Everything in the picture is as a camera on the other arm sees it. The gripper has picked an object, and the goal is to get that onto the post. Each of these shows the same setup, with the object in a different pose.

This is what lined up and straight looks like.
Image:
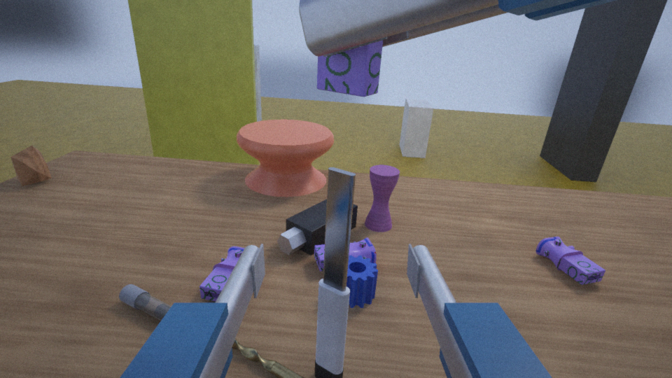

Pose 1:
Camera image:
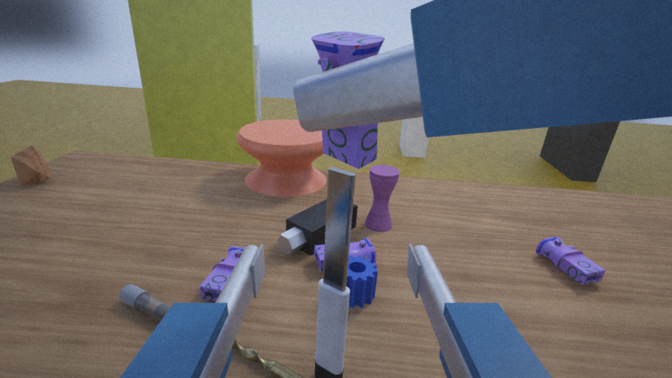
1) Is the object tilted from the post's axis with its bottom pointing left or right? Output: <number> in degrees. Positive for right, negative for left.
+5
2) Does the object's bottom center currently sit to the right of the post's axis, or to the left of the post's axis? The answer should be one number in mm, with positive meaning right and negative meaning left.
+2.4
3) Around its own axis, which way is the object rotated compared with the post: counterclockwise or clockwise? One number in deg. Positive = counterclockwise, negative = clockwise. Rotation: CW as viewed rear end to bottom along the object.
-14
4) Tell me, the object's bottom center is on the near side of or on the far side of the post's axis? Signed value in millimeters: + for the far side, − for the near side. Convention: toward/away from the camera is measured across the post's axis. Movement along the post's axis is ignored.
+1.3
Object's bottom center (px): (349, 156)
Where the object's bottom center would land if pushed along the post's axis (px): (348, 170)
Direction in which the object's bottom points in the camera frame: [0.04, 0.84, 0.54]
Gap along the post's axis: 5.7 mm

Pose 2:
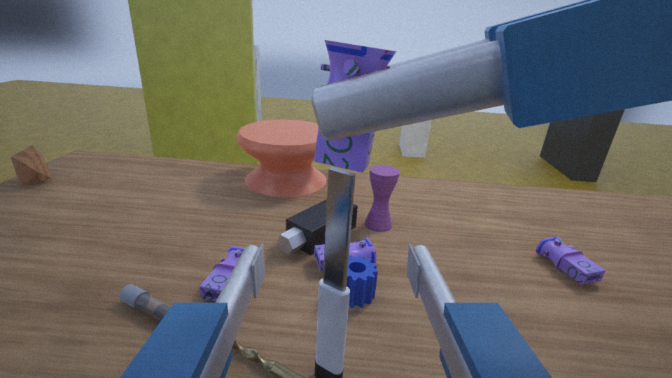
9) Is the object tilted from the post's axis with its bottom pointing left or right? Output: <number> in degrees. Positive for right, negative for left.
-5
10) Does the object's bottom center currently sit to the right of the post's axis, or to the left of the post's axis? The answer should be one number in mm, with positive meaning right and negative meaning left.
-0.3
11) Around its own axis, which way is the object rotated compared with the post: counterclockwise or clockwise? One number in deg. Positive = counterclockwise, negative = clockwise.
+16
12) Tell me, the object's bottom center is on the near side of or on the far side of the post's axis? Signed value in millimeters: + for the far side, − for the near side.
+0.1
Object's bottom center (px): (341, 163)
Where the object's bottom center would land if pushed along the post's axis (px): (341, 171)
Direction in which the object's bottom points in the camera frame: [-0.15, 0.92, 0.37]
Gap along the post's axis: 3.0 mm
